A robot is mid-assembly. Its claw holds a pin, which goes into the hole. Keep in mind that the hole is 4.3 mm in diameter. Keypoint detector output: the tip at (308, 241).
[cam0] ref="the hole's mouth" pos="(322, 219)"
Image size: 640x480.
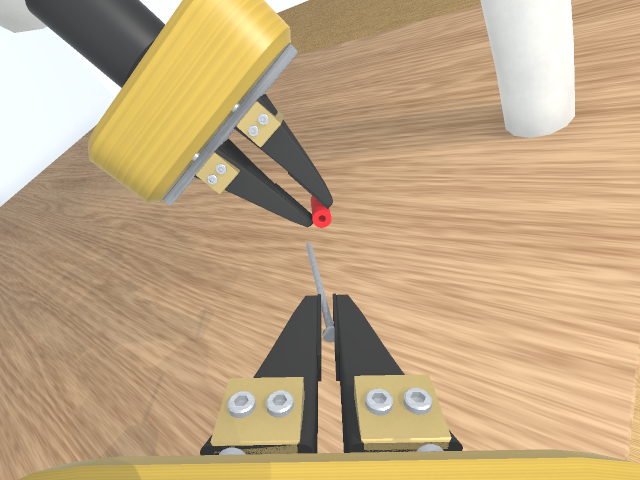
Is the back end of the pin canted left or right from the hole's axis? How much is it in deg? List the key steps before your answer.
Tip at (308, 241)
50 mm back along its center line: (322, 298)
If it were straight, that would be at (311, 296)
The difference has a component of 10.7 px right
At about 2.55 px/mm, that's 10.7 / 2.55 = 4.2 mm
Its back end leans asin(4.2 / 50) = 5° that way, so its tip points left
Answer: right, 5 degrees
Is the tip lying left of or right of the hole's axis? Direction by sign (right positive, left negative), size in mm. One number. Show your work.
Tip at (308, 241), hole at (322, 219)
Gap along the axis ≈ 39.9 mm
Pushed straight in, it lands at (306, 213)
Its miss has a component of 15.2 px left
Scale that way ≈ 1.63 px/mm
Offset = 15.2 / 1.63 = 9.3 mm
Answer: -9.3
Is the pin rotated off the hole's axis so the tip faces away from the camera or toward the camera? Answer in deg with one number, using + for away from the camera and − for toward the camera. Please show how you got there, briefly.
If it were straight, the pin would be seen about 26° from end-on
It's seen about 28° from end-on
Its back end leans 28 - 26 = 2° away from the camera, so its tip points toward the camera
Answer: -2
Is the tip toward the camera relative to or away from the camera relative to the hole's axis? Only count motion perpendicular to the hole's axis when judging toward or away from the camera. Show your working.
Tip at (308, 241), hole at (322, 219)
Gap along the axis ≈ 39.9 mm
Pushed straight in, it lands at (306, 213)
Its miss has a component of 7.2 px toward the camera
Scale that way ≈ 1.52 px/mm
Offset = 7.2 / 1.52 = 4.7 mm
Answer: toward
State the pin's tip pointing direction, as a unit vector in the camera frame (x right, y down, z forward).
[-0.14, -0.44, 0.88]
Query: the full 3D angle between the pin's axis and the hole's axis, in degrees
5 degrees
